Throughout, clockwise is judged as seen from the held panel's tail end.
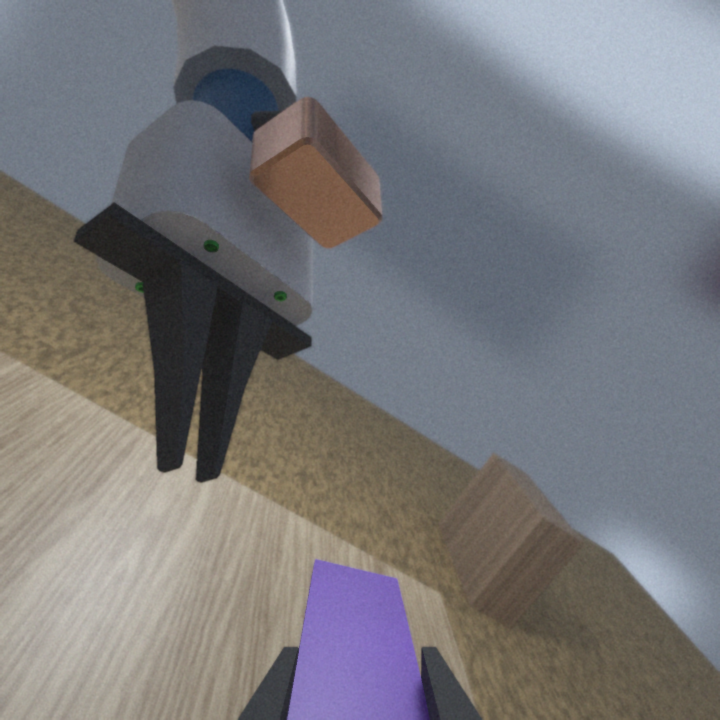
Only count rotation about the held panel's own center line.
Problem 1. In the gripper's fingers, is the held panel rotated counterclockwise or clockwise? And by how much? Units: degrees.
Clockwise, 14°
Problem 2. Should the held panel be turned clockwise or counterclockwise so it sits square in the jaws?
Counterclockwise
